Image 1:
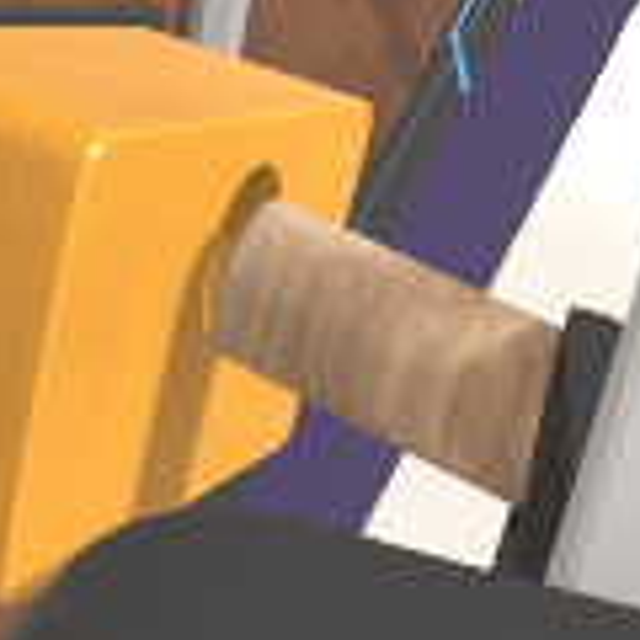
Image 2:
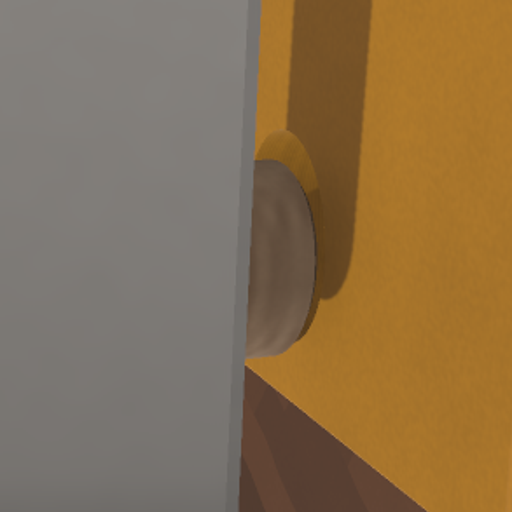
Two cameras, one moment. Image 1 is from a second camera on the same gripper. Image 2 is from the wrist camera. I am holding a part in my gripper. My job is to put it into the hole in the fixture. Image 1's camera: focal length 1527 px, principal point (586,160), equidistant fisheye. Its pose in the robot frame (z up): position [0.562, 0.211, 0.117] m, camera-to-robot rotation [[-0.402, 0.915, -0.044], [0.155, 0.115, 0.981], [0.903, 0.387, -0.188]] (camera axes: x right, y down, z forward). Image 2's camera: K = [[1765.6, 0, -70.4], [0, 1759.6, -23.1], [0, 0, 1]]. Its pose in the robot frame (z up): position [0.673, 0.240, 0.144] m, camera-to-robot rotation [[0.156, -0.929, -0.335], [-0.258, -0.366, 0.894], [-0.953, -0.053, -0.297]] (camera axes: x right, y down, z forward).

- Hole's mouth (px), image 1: (242,252)
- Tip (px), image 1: (246,275)
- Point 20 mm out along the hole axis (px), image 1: (375,302)
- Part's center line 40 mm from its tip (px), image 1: (515,407)
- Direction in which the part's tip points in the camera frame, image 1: [-0.87, -0.36, 0.32]
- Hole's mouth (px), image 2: (283,236)
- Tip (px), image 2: (278,256)
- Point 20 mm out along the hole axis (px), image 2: (122,249)
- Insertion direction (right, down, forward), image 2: [0.96, -0.03, 0.28]
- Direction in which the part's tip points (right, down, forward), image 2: [0.91, -0.01, 0.42]
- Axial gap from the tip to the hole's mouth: 4.7 mm
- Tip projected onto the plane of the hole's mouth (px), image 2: (316,253)
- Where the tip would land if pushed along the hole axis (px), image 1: (214,263)

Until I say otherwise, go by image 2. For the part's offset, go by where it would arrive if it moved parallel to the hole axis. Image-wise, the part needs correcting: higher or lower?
Higher

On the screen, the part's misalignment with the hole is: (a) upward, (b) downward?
(b) downward

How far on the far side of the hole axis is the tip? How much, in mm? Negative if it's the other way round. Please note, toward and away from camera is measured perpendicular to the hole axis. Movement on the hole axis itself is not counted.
-7.4

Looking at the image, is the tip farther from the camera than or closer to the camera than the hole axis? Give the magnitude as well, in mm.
Closer, 7.4 mm

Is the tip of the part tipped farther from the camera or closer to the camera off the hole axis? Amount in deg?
Farther, 8 degrees

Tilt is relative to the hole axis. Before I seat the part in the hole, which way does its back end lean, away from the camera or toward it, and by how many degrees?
Toward the camera, by 8 degrees.

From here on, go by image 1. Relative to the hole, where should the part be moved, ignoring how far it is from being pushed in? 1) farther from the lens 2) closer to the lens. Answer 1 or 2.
1

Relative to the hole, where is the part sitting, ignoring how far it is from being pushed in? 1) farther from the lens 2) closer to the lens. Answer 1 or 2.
2

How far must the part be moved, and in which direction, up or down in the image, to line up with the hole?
2.6 mm up
